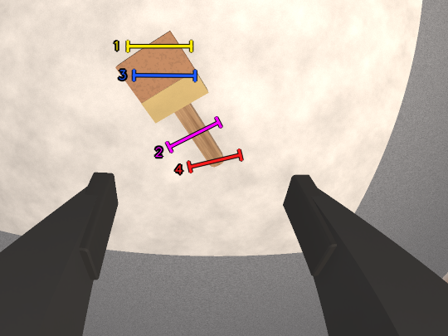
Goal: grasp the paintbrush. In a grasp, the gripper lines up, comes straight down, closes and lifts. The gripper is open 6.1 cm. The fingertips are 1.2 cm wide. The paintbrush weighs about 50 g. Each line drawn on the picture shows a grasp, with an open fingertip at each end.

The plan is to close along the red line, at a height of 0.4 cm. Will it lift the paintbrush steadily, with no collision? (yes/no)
yes
